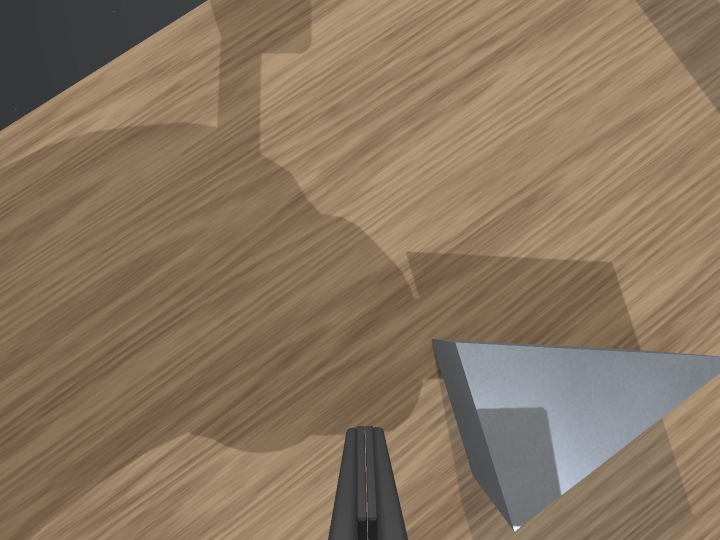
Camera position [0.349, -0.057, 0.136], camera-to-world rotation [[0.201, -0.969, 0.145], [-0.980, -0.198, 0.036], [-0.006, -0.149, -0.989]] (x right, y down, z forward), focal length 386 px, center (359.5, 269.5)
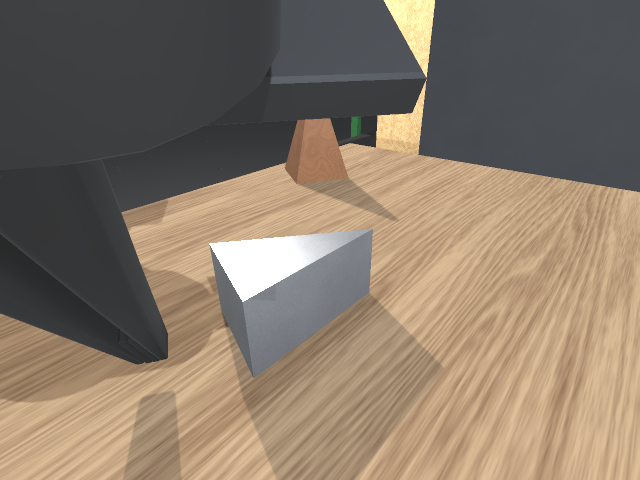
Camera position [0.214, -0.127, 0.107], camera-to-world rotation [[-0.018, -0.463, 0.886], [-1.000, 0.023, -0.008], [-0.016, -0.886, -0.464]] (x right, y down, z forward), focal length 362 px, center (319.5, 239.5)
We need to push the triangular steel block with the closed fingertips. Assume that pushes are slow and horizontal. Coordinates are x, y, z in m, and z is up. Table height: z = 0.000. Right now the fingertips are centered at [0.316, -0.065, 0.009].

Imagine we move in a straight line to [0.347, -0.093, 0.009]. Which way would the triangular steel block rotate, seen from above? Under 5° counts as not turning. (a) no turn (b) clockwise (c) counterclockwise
b
